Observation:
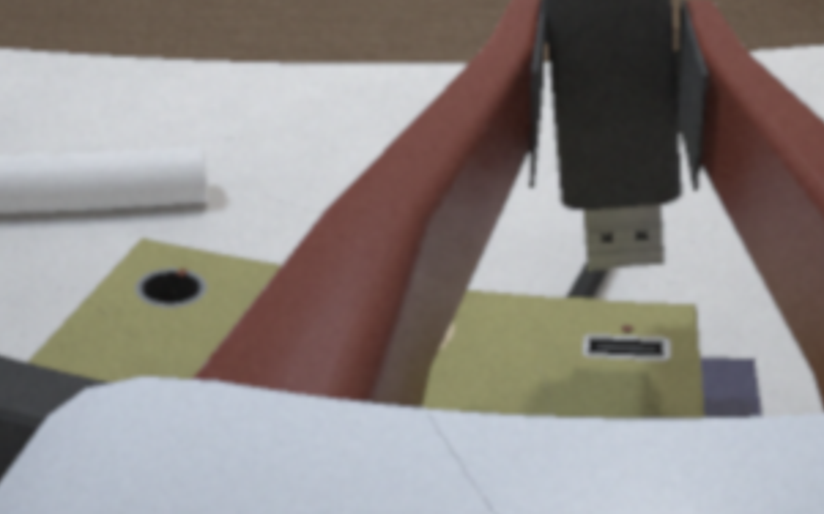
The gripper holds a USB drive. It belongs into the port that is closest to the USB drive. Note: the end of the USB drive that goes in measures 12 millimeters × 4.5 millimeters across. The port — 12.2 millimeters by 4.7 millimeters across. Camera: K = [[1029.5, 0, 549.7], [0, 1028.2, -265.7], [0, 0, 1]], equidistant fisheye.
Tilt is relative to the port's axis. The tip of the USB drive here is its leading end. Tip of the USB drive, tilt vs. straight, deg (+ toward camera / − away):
2°
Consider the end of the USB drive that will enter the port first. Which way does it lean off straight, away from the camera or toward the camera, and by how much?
Toward the camera, 2°
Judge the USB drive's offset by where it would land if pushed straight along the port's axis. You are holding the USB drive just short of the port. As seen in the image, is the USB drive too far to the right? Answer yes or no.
No
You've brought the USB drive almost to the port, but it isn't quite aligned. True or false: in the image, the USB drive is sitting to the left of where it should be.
True
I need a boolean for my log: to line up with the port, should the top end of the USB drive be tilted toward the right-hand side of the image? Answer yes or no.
yes
